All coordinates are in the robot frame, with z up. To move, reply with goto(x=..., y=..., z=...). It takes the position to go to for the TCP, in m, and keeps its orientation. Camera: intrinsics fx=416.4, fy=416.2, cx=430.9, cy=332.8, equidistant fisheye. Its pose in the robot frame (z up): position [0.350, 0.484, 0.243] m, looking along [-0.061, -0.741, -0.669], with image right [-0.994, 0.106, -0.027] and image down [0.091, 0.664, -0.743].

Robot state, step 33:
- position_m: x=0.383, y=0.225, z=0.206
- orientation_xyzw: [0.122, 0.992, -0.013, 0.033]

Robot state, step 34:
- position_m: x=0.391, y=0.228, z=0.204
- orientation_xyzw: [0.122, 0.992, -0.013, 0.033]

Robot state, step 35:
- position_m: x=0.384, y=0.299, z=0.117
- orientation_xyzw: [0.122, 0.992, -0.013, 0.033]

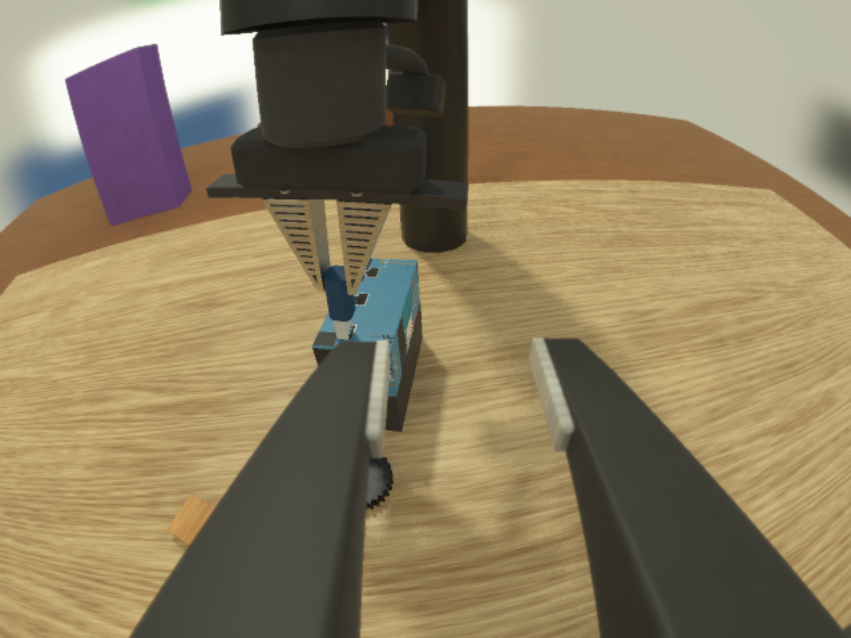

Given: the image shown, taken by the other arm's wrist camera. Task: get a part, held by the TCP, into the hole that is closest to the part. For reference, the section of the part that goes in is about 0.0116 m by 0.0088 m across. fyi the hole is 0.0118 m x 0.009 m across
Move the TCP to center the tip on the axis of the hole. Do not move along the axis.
goto(x=0.383, y=0.294, z=0.117)

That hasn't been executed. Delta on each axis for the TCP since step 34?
x=-0.007, y=0.071, z=-0.087

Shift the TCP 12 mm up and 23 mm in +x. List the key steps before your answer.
Now at x=0.384, y=0.299, z=0.117
Move by x=0.023, y=0.000, z=0.012
x: 0.384 + 0.023 = 0.407
y: 0.299 + 0.000 = 0.299
z: 0.117 + 0.012 = 0.129
Final answer: goto(x=0.407, y=0.299, z=0.129)

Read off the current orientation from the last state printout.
[0.122, 0.992, -0.013, 0.033]
